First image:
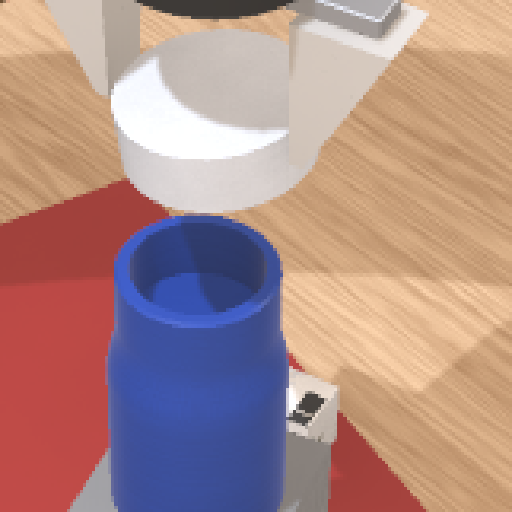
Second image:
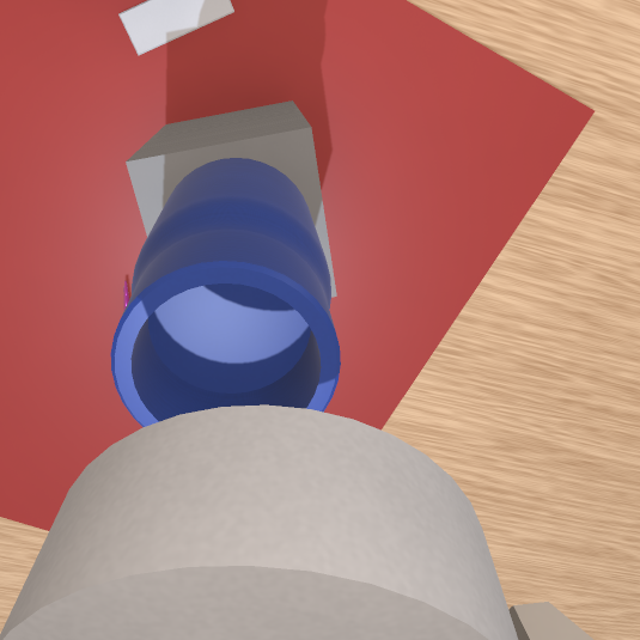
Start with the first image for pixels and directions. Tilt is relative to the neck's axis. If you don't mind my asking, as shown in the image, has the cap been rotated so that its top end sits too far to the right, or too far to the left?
Its top end sits 6.8° too far to the left.

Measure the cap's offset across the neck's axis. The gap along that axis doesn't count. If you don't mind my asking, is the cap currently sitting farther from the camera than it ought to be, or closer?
closer

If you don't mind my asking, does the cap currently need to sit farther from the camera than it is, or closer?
farther

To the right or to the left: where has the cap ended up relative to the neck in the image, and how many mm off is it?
To the right, 6 mm

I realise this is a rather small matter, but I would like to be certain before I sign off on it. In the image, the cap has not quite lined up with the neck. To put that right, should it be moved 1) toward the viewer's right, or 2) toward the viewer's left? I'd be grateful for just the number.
2
